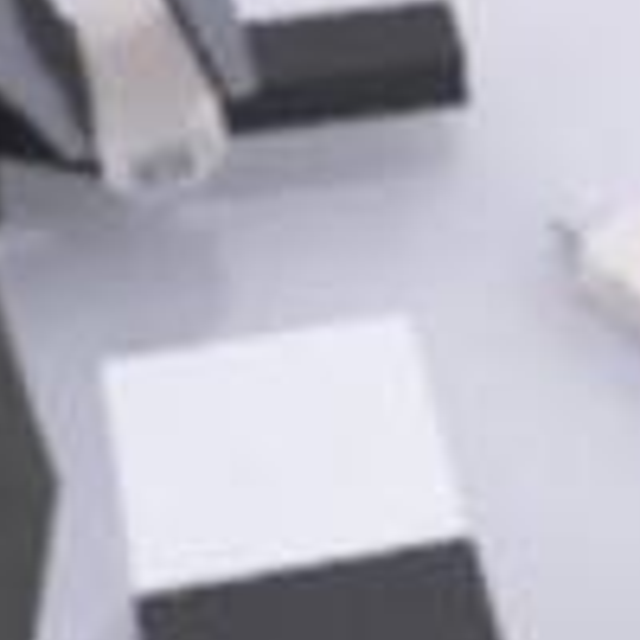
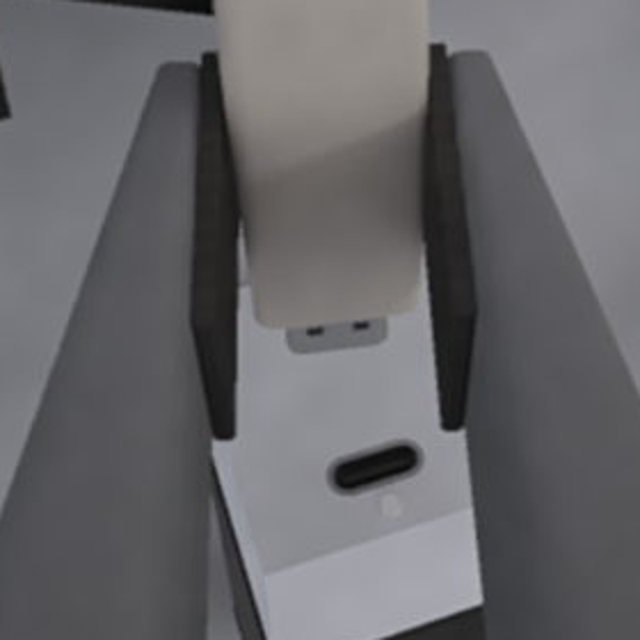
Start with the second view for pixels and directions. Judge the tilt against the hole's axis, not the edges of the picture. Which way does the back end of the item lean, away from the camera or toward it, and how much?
Away from the camera, 2 degrees.
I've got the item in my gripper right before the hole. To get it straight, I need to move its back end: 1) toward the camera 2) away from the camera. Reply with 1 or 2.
1
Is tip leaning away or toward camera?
toward
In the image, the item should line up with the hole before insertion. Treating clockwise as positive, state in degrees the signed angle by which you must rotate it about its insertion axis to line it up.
-11°
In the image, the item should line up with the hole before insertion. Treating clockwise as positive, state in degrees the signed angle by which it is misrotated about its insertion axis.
+11°
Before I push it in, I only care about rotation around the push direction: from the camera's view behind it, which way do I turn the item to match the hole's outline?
Counterclockwise
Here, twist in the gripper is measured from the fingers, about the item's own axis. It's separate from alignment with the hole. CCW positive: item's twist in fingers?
+5°
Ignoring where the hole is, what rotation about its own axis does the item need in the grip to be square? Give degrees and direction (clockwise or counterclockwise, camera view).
5° clockwise
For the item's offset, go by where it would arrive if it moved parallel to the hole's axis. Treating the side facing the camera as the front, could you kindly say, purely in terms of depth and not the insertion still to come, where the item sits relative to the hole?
In front of it
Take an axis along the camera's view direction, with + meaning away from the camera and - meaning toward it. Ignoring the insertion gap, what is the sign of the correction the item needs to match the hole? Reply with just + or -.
+
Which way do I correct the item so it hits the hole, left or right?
right
